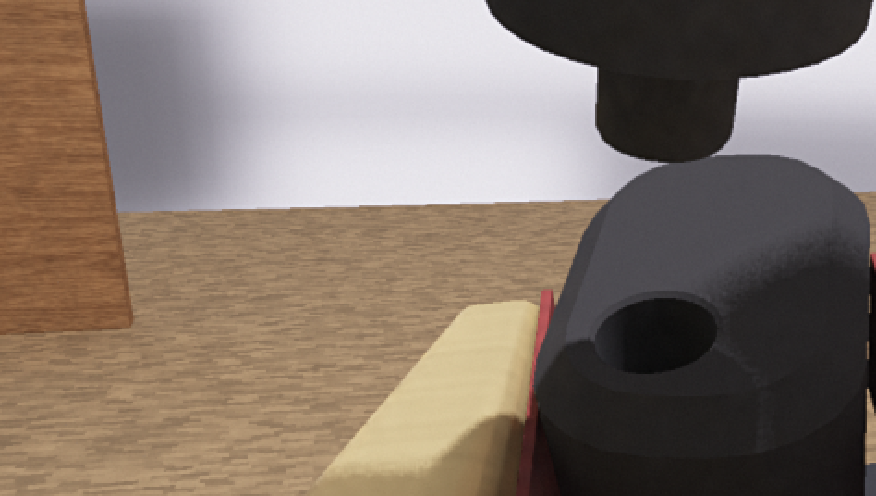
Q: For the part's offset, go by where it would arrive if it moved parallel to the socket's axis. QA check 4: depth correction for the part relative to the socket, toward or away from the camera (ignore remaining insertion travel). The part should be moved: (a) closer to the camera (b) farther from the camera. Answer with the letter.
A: b

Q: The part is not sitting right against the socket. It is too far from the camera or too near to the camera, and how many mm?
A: Too near to the camera, by 4 mm.

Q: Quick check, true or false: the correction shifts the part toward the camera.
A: False

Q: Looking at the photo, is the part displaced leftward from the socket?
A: No

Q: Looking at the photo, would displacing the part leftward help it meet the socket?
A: Yes

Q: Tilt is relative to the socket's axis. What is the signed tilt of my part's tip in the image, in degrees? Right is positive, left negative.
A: -11°

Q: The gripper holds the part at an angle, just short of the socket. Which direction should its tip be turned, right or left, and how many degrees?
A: Right, 11 degrees

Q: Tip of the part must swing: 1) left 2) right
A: 2
